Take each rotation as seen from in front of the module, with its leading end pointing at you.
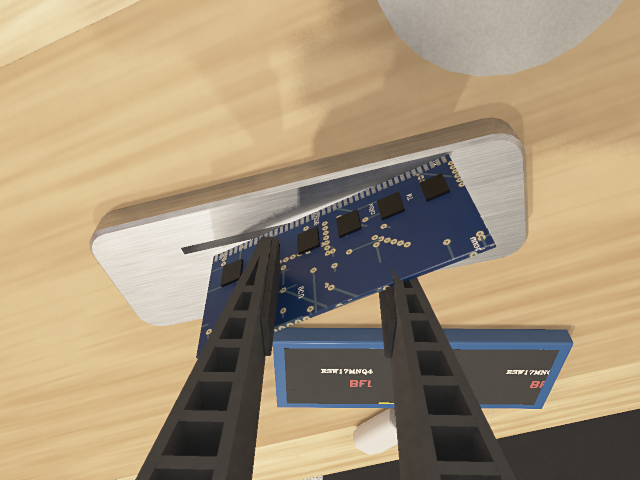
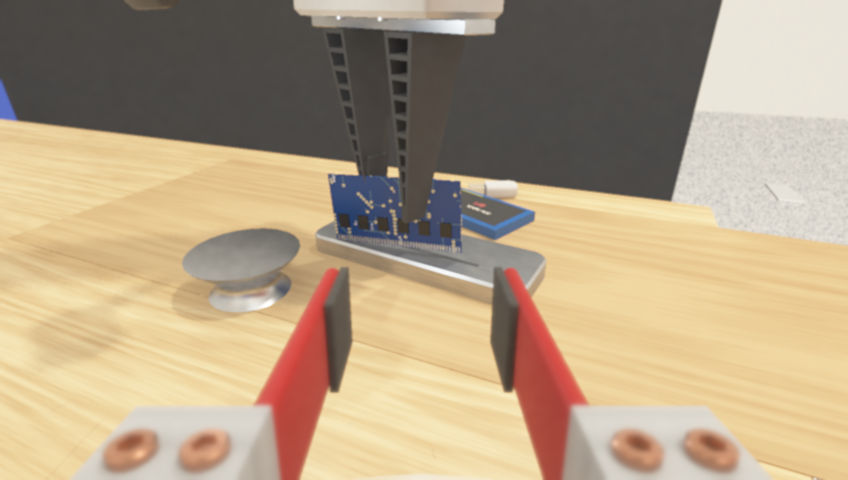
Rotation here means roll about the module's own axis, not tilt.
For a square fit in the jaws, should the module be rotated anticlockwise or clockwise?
anticlockwise
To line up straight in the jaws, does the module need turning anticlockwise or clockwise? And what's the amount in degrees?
anticlockwise, 26°
